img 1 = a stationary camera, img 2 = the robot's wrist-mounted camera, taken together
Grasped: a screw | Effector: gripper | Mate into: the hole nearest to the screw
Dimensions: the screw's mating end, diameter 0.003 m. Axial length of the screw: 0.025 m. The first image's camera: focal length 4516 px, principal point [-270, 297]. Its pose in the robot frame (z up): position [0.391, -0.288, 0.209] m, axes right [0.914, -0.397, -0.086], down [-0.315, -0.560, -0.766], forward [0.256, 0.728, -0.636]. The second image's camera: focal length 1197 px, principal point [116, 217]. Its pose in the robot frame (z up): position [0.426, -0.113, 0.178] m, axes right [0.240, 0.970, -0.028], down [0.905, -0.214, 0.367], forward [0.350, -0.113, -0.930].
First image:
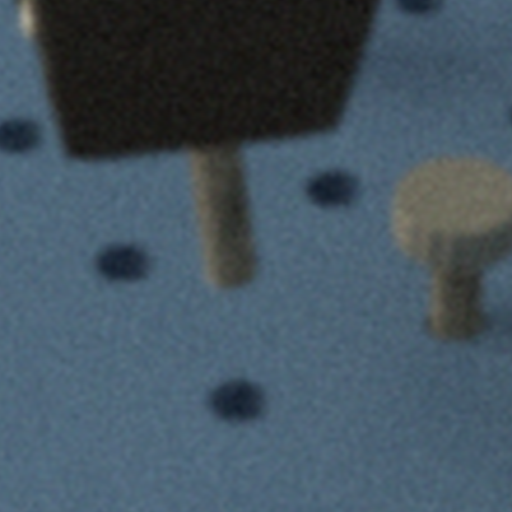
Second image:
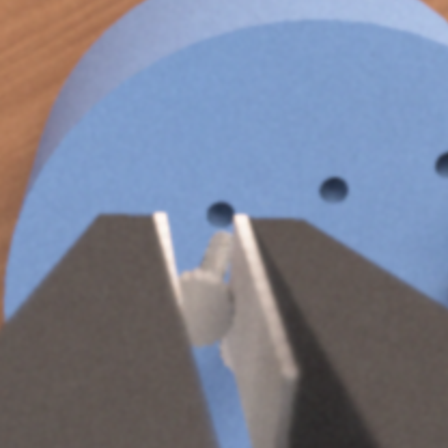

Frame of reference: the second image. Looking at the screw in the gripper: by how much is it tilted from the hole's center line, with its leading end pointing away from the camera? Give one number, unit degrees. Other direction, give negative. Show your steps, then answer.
Leading end at [222, 243]
20 mm back along its center line: [201, 297]
If it were straight, that would be at [233, 320]
The difference has a component of 25.2 px nearer to the camera
At about 9.06 px/mm, that's 25.2 / 9.06 = 2.8 mm
Its back end leans asin(2.8 / 20) = 8° that way, so its leading end points further from the camera
Answer: 8

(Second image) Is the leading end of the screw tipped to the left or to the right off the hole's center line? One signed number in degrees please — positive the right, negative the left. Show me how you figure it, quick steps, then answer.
Leading end at [222, 243]
20 mm back along its center line: [201, 297]
If it were straight, that would be at [233, 320]
The difference has a component of 28.2 px to the left
At about 10.07 px/mm, that's 28.2 / 10.07 = 2.8 mm
Its back end leans asin(2.8 / 20) = 8° that way, so its leading end points to the right
Answer: 8
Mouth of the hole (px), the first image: [239, 400]
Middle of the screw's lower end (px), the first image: [231, 271]
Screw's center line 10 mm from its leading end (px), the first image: [215, 151]
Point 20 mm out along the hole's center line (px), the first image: [234, 120]
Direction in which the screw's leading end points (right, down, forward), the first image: [0.17, 0.63, 0.76]
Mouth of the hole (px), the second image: [220, 215]
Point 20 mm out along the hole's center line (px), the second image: [230, 283]
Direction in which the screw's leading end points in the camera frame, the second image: [0.19, -0.25, 0.95]
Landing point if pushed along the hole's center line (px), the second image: [218, 212]
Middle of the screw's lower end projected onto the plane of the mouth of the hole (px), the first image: [234, 405]
